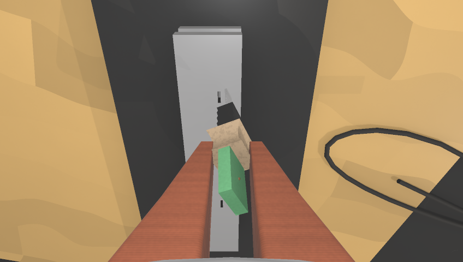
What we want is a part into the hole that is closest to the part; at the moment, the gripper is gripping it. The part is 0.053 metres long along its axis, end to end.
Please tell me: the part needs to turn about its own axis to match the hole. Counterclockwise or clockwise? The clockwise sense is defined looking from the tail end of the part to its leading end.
Clockwise
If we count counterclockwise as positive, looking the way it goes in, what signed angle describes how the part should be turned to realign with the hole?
-23°
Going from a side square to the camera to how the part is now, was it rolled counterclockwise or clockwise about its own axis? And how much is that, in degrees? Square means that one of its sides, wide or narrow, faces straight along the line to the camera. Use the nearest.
Counterclockwise, 21 degrees
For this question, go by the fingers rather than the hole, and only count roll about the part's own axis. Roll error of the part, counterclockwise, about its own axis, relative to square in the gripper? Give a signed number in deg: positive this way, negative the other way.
23
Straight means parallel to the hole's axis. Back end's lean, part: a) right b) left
a
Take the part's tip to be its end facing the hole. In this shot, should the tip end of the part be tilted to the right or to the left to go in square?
It should be tilted to the right.
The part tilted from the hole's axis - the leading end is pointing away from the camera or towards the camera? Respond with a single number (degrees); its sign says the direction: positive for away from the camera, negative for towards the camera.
-11
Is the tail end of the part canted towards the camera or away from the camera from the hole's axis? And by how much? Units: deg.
Away, 11 degrees
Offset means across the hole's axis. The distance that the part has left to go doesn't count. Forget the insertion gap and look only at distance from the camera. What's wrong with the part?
Too close to the camera.
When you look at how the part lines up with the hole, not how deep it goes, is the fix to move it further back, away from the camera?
Yes
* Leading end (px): (228, 93)
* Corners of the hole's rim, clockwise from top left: (217, 91), (220, 91), (220, 102), (217, 102)
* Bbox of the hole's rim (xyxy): [217, 91, 220, 102]
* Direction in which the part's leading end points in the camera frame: [-0.04, -0.66, 0.75]
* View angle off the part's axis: 34 degrees
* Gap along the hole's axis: 9 mm
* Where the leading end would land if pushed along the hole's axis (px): (228, 84)
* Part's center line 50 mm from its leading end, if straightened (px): (226, 168)
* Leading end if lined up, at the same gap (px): (218, 106)
